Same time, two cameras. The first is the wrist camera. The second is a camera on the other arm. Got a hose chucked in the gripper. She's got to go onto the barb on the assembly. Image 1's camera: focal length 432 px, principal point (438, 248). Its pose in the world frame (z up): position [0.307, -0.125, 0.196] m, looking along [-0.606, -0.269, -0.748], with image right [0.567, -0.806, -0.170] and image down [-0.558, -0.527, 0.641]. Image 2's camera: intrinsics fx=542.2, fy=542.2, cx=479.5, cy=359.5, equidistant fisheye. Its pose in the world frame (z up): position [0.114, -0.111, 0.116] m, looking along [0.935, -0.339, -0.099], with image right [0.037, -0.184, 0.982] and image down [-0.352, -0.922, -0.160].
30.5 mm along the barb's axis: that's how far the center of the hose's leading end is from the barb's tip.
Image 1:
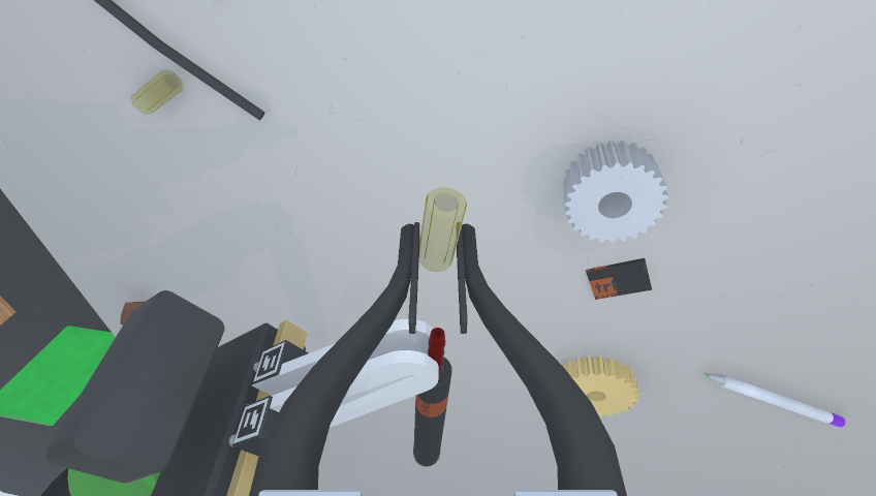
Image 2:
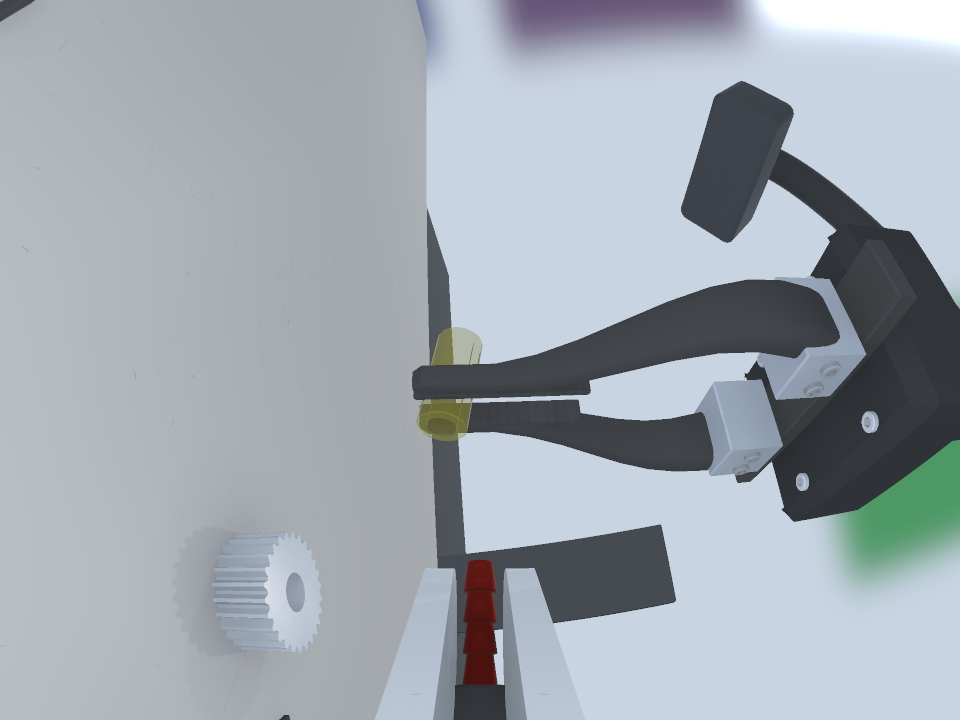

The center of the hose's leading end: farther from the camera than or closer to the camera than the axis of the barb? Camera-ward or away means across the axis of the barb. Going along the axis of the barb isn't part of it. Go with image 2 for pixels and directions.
closer
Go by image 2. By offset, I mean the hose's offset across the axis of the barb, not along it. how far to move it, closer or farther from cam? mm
farther, 2.1 mm
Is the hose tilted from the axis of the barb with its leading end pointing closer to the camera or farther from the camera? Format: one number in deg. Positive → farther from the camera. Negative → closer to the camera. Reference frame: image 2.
-4
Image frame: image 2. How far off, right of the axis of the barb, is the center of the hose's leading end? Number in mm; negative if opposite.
-8.6
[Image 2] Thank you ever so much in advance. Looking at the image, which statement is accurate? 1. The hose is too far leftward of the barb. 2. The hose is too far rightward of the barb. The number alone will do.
1
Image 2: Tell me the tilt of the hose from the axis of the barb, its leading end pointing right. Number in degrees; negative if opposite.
-8
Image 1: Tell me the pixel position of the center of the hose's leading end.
(435, 257)
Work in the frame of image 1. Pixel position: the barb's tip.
(437, 333)
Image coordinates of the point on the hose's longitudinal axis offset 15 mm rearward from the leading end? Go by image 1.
(441, 227)
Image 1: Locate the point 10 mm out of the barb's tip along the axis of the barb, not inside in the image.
(439, 316)
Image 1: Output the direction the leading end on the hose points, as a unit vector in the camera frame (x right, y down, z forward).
[-0.12, 0.60, 0.79]
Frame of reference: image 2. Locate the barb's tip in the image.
(480, 563)
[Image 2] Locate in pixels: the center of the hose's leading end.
(441, 427)
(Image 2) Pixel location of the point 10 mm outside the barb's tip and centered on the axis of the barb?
(480, 517)
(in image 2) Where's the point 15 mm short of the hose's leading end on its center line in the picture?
(452, 376)
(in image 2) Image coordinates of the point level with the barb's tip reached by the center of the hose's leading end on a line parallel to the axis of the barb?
(436, 559)
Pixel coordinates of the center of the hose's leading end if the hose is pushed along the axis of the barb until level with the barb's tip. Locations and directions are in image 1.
(431, 313)
